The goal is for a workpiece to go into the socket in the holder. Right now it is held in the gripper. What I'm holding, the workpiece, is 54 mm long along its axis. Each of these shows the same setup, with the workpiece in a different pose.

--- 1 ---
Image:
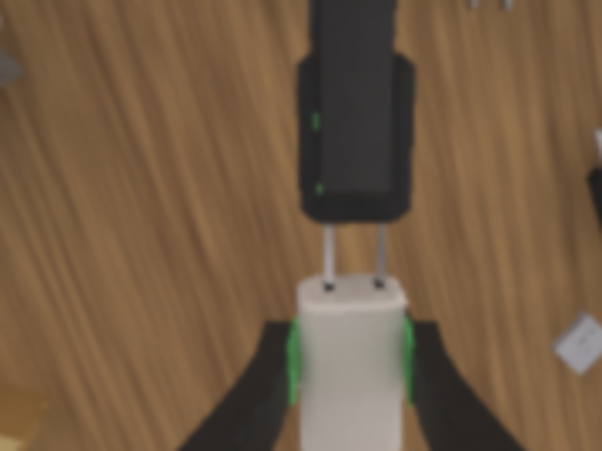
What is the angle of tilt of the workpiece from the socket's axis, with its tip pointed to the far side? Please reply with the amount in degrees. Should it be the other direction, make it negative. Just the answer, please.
0

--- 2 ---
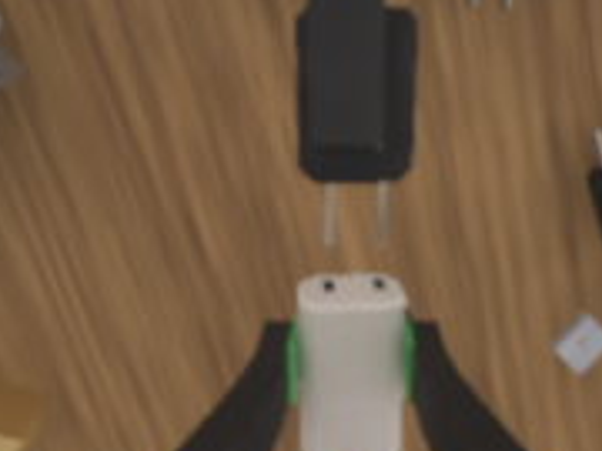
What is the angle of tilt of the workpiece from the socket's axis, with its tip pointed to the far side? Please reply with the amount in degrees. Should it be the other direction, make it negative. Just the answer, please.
0

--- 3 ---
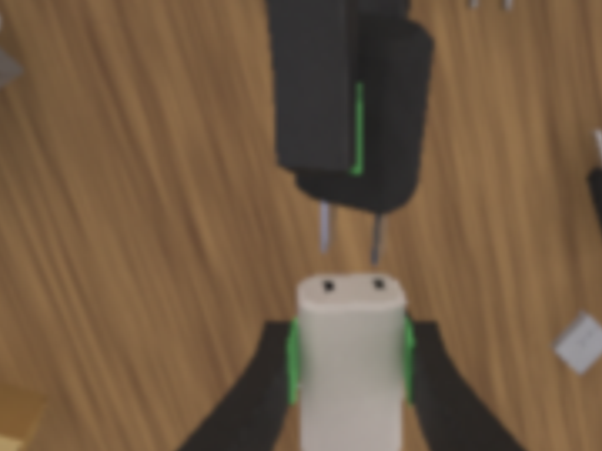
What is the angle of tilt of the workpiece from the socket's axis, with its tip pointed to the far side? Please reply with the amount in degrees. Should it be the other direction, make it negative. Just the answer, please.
15

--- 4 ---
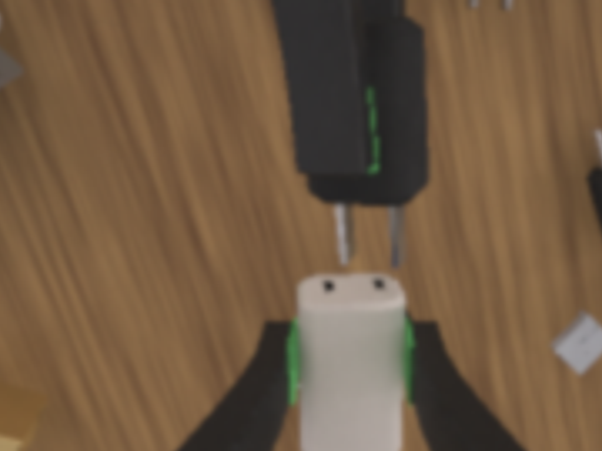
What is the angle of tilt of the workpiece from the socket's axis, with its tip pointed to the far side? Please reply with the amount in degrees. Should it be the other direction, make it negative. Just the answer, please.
3

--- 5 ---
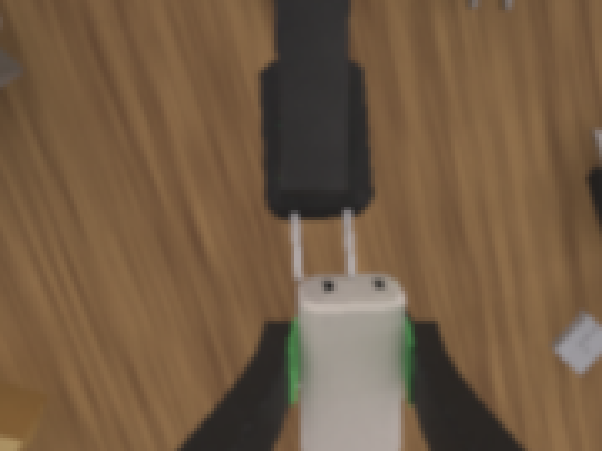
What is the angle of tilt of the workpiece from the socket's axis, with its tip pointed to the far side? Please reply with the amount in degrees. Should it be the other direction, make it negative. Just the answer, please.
-29

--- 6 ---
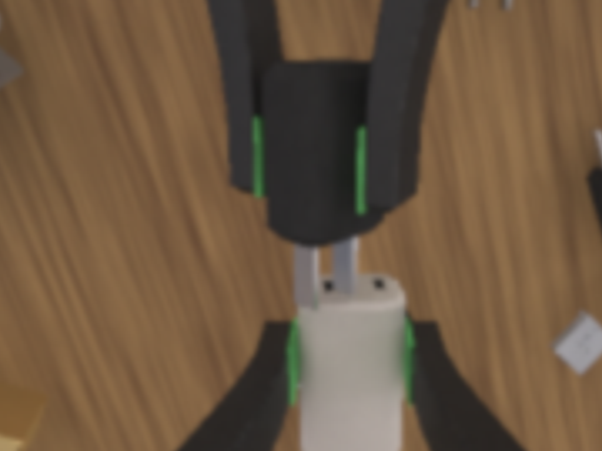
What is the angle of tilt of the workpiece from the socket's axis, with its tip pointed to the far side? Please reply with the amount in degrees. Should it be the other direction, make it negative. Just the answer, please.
0

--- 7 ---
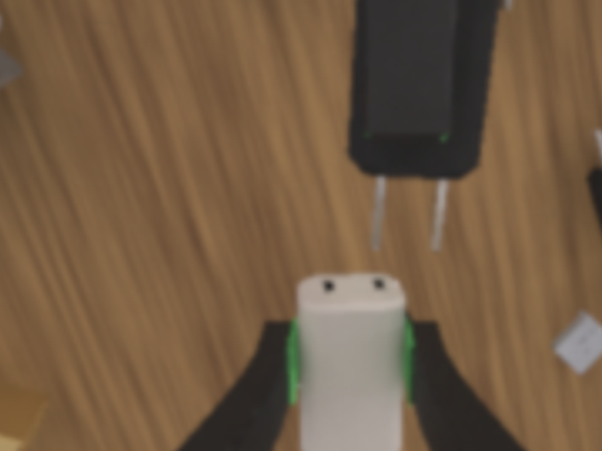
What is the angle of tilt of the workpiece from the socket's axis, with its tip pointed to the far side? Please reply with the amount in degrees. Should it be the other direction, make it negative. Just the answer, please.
0

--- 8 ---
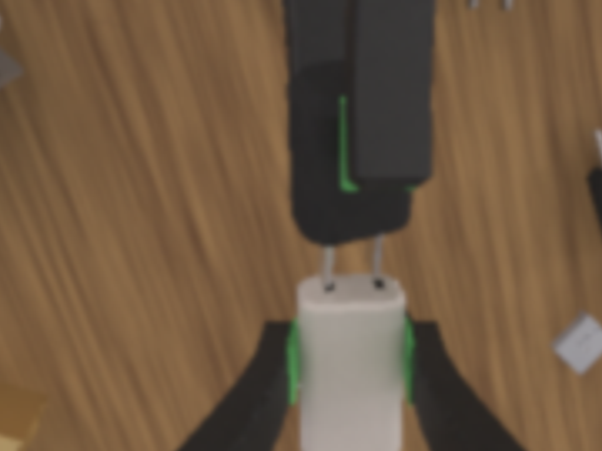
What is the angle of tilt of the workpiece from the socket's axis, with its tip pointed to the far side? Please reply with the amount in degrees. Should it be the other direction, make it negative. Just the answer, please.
22
